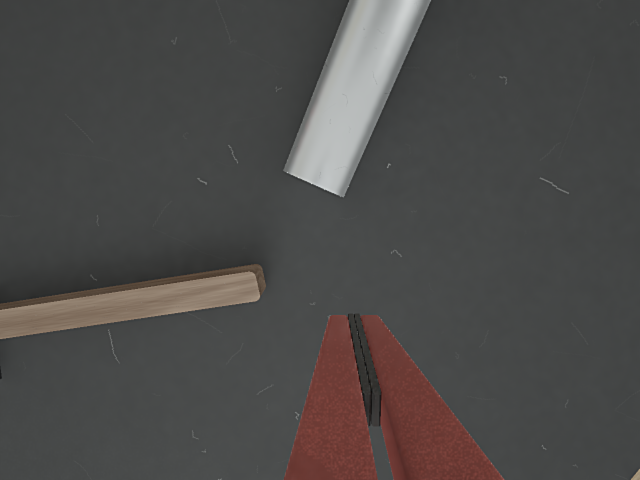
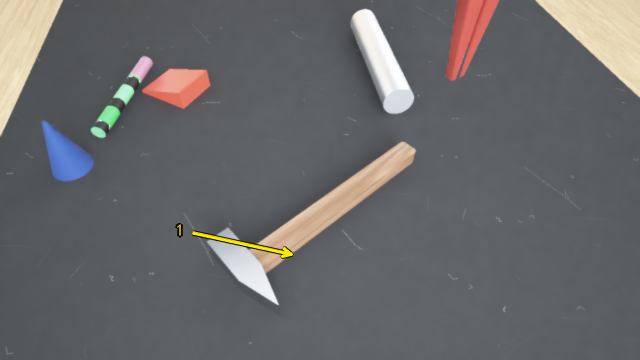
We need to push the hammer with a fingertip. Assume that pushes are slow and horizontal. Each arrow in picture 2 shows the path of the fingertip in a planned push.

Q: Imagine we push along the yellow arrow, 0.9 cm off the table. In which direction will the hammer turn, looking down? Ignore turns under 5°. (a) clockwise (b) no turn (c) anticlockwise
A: a
